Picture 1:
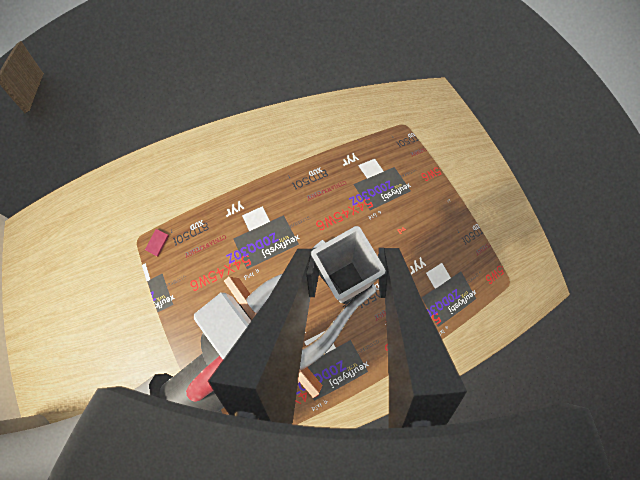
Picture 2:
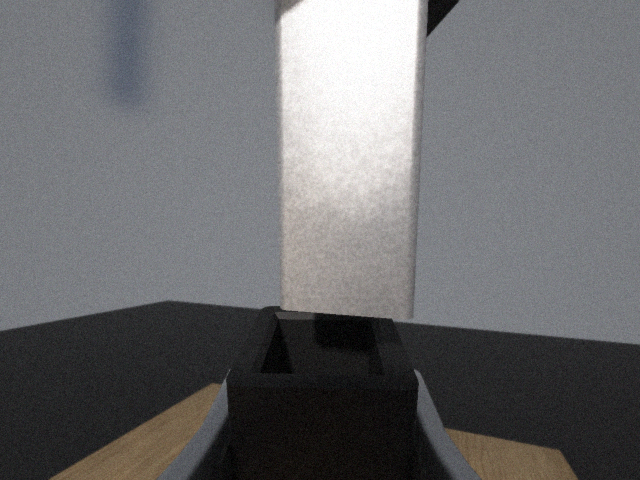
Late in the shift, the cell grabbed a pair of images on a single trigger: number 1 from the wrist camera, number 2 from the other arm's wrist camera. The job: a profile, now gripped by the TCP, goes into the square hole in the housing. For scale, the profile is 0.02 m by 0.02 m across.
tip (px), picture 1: (347, 281)
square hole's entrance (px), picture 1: (347, 272)
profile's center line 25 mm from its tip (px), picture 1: (347, 276)
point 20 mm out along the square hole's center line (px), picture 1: (345, 269)
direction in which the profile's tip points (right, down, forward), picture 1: [0.09, 0.23, 0.97]
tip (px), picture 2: (350, 293)
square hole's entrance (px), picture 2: (323, 337)
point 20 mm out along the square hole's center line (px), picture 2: (323, 236)
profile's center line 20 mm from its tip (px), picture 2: (352, 177)
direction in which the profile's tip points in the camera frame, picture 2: [0.00, 0.99, 0.15]
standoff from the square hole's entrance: 1.05 cm
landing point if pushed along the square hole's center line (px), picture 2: (349, 348)
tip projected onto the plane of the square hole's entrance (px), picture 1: (347, 282)
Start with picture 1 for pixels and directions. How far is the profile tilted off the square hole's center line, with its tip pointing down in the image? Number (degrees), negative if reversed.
2
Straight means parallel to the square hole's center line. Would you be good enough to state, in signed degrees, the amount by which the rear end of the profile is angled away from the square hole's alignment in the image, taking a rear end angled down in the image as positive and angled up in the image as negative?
-2°
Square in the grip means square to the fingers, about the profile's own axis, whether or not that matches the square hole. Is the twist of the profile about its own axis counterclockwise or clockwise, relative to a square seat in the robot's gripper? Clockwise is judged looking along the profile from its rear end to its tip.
counterclockwise
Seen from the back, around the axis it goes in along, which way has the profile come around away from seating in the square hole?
Clockwise
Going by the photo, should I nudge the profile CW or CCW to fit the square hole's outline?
Nudge it 10° CCW.
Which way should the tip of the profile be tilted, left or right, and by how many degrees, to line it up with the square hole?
Right, 2 degrees
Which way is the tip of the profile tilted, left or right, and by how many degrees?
Left, 2 degrees
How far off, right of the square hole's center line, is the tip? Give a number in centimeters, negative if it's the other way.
0.03
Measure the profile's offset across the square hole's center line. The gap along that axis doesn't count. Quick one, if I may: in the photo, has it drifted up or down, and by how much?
Down, 6.0 mm
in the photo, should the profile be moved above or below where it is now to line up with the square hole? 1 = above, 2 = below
1
